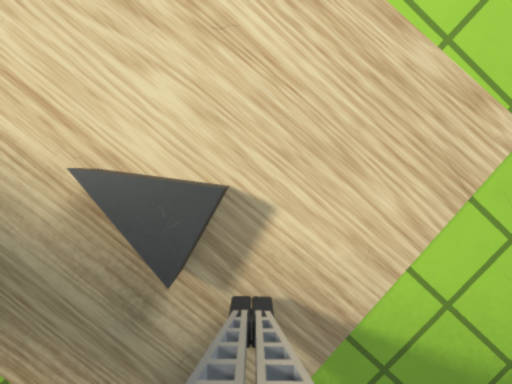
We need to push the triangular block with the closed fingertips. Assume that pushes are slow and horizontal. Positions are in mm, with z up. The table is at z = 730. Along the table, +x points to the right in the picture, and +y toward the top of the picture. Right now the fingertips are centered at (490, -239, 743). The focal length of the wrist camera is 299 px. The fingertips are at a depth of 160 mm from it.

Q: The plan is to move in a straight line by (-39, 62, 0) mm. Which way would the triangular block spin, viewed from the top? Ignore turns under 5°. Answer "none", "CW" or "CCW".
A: CCW
